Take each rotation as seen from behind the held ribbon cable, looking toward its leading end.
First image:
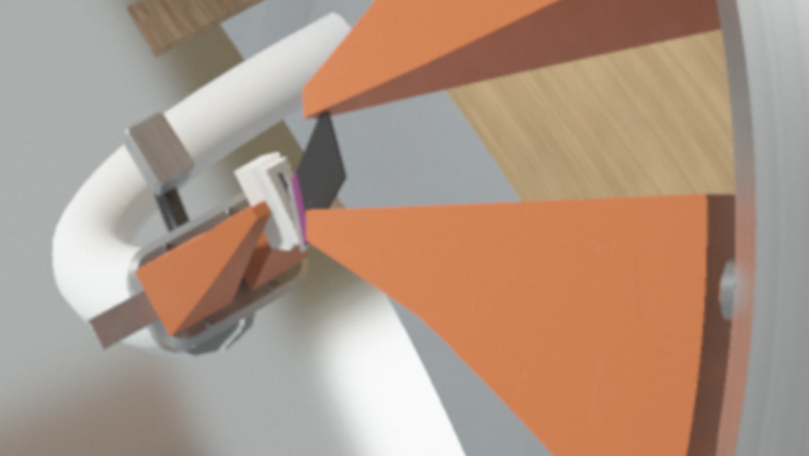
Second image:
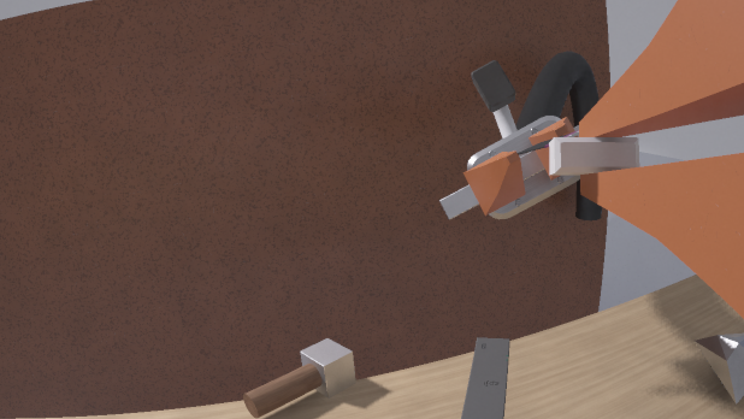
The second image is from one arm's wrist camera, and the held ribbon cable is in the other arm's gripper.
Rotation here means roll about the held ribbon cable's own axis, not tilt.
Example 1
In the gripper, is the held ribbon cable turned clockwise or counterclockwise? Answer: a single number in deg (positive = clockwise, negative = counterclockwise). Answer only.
-6
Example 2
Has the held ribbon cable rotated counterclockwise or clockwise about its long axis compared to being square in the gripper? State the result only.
counterclockwise
